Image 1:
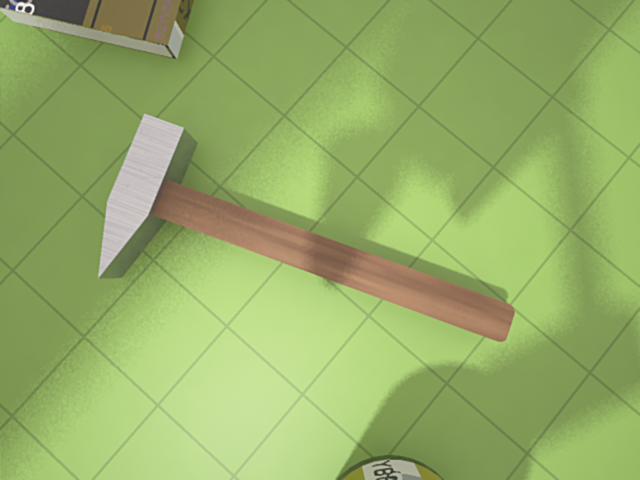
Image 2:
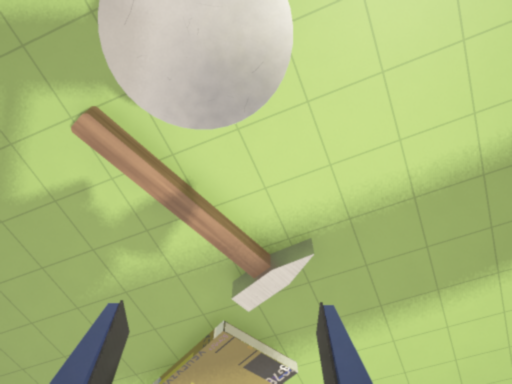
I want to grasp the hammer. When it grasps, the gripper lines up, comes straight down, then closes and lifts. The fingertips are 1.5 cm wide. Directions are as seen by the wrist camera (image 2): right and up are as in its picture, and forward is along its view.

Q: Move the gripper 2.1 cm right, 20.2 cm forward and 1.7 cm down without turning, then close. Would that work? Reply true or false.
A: false

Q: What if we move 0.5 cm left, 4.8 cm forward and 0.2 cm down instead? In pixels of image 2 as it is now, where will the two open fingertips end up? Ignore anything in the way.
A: (148, 287) and (289, 289)

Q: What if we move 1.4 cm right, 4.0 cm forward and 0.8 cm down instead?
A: (189, 307) and (336, 308)
